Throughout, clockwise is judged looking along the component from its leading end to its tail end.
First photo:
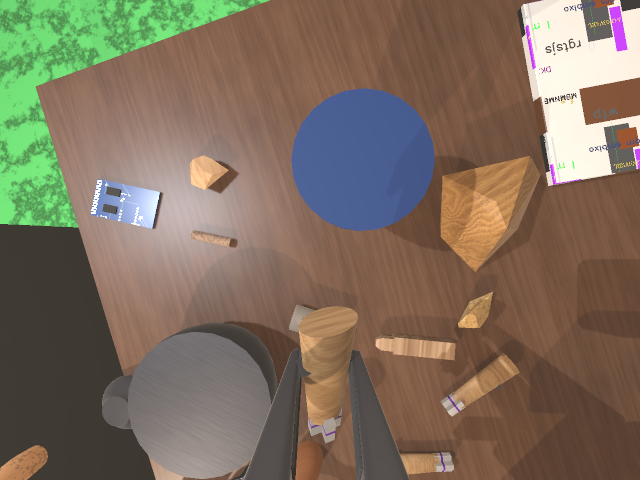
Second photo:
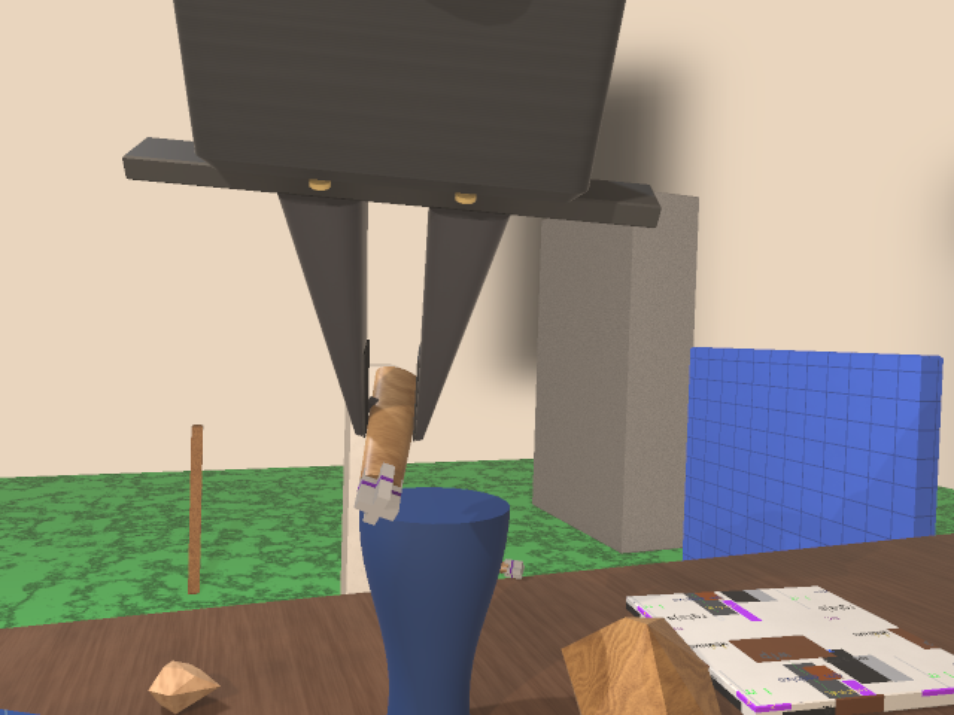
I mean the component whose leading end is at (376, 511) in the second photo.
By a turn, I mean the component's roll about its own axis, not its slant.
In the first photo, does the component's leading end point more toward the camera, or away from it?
Away
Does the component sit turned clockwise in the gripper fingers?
Yes
